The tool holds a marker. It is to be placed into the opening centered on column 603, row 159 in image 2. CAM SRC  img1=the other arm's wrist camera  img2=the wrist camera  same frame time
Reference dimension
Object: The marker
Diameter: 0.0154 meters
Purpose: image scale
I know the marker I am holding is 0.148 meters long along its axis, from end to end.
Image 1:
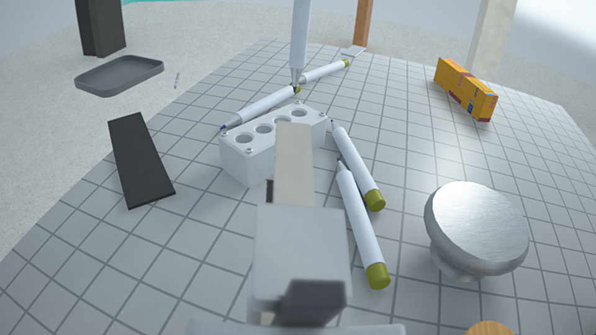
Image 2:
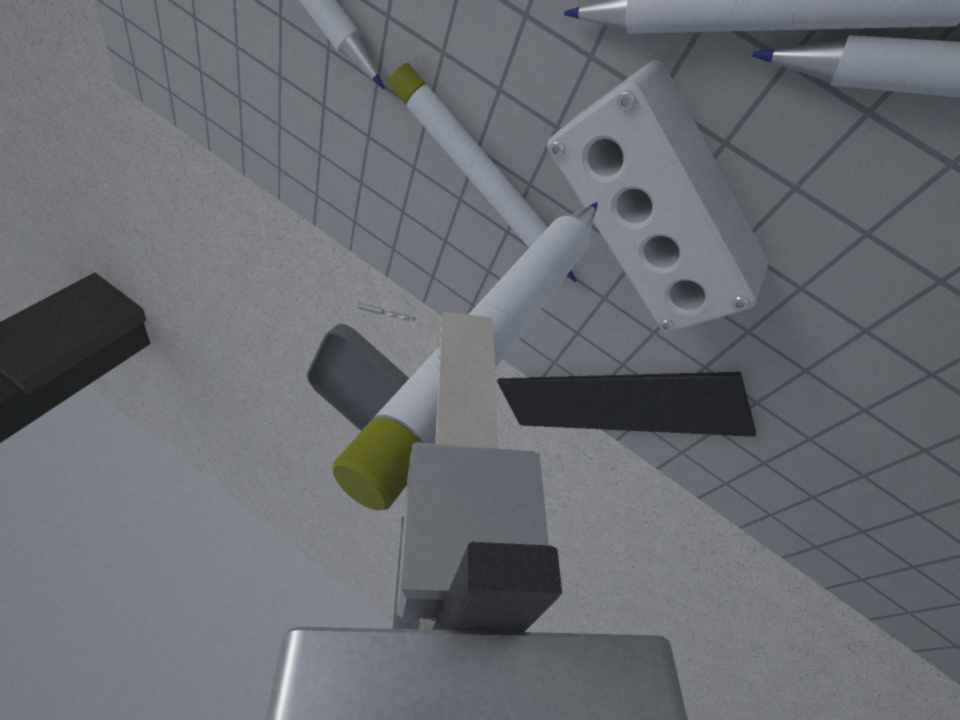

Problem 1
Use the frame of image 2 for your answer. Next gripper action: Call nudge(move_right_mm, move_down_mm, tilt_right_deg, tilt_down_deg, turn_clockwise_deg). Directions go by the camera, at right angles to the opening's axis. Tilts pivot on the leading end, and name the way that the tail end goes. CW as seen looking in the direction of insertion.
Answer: nudge(-7.7, -6.2, -1, 1, 0)
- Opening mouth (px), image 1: [298, 112]
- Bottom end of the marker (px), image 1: [294, 92]
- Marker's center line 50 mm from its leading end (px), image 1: [298, 44]
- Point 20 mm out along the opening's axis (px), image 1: [299, 95]
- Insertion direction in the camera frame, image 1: [-0.06, 0.79, 0.62]
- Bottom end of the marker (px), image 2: [596, 204]
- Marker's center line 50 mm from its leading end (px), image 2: [545, 265]
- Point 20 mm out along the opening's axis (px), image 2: [586, 178]
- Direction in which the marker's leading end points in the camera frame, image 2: [0.48, -0.60, 0.64]
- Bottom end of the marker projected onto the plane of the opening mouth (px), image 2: [618, 177]
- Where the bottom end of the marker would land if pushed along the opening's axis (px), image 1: [292, 115]
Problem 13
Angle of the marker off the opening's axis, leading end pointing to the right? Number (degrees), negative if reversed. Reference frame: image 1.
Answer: -1
